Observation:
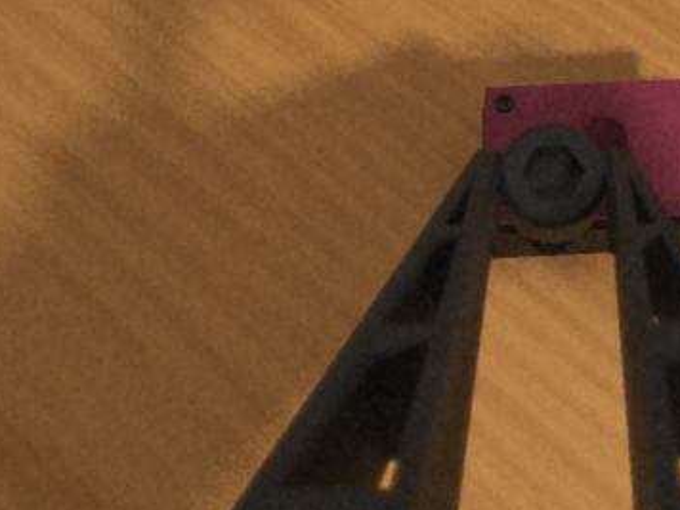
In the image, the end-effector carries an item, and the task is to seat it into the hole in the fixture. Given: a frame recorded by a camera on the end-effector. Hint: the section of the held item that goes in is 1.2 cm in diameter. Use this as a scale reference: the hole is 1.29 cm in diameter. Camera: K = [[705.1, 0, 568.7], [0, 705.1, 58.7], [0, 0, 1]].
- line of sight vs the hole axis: 20 degrees
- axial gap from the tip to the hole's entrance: 30 mm
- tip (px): (551, 226)
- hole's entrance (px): (604, 135)
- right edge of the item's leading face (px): (577, 229)

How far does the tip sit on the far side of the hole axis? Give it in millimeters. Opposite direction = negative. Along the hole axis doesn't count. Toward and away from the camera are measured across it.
-33

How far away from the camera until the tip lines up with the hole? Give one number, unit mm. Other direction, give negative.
33
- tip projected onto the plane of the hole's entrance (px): (553, 254)
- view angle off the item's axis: 14 degrees
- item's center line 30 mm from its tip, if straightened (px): (547, 187)
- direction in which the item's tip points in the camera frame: [-0.03, 0.46, 0.89]

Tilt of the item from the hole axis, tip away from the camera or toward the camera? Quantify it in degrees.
toward, 1 degree
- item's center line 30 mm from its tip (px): (552, 183)
